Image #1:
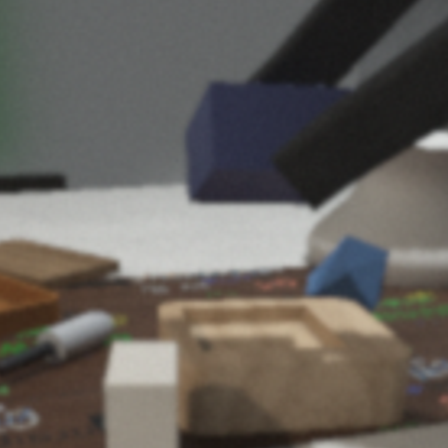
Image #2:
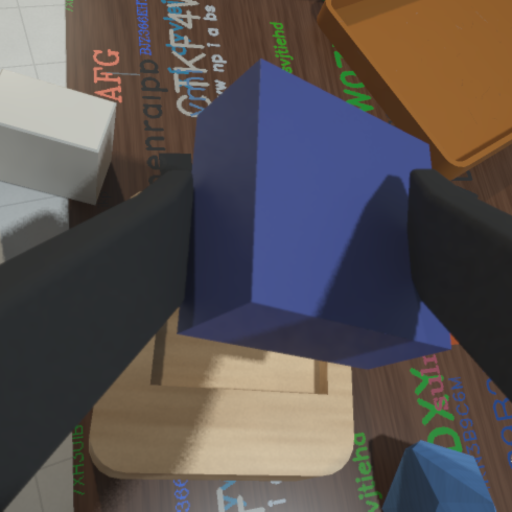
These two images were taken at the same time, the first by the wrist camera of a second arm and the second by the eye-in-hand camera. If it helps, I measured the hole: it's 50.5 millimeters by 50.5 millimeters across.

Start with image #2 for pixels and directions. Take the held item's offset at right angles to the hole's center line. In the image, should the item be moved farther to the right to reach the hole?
Yes

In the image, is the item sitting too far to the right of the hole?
No

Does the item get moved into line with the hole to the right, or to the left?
right

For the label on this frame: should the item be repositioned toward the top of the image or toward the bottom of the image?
Top

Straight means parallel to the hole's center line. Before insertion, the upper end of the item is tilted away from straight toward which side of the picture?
Right
